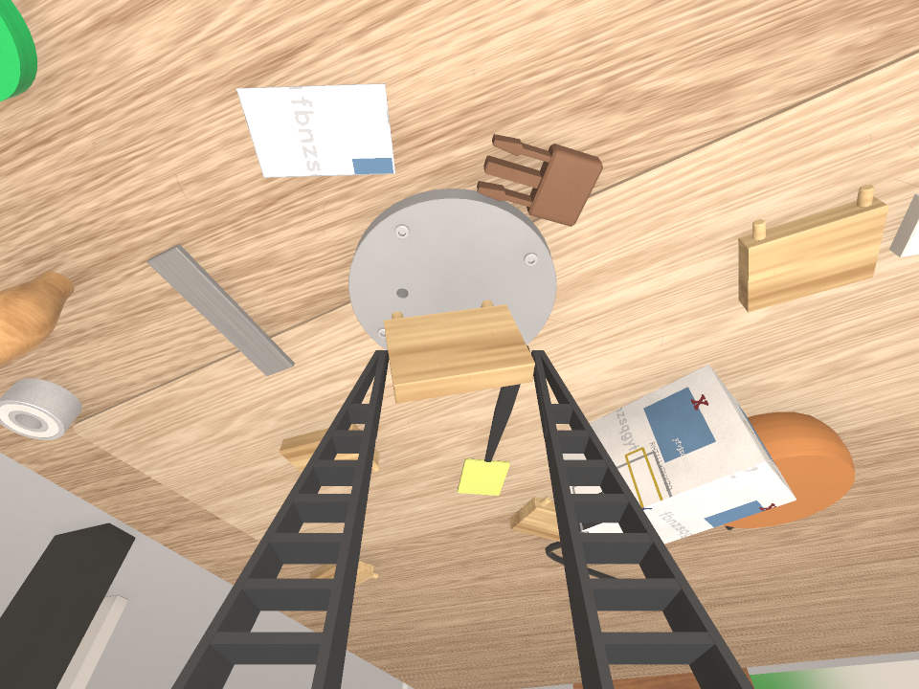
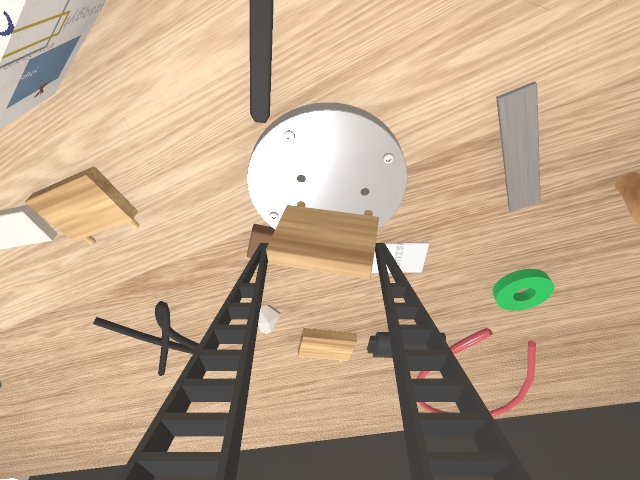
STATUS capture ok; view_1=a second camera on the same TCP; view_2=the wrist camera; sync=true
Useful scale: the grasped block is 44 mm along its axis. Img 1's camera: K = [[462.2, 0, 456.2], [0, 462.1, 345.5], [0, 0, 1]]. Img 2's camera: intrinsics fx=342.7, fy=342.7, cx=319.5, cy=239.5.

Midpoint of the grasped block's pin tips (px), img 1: (442, 309)
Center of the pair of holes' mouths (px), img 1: (444, 301)
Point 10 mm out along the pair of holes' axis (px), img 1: (444, 315)
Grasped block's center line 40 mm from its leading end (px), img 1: (463, 375)
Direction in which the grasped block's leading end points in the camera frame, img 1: [-0.21, -0.65, 0.73]
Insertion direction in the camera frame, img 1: [0.00, -0.67, 0.75]
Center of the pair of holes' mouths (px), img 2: (333, 185)
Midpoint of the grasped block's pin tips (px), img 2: (334, 208)
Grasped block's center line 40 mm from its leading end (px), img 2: (319, 258)
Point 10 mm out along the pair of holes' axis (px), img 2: (334, 195)
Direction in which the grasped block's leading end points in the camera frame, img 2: [0.21, -0.67, 0.72]
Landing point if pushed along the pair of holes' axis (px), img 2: (334, 194)
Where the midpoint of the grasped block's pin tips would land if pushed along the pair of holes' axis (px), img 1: (443, 290)
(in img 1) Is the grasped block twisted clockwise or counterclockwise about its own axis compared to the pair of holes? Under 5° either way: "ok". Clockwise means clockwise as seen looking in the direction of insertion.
Counterclockwise
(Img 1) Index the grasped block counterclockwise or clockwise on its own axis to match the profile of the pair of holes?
Clockwise
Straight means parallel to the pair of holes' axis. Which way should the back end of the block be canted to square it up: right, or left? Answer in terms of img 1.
It should be canted left.
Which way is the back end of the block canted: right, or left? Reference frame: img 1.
It's canted right.
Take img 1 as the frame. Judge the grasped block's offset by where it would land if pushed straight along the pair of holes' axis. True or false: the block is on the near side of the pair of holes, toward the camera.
True
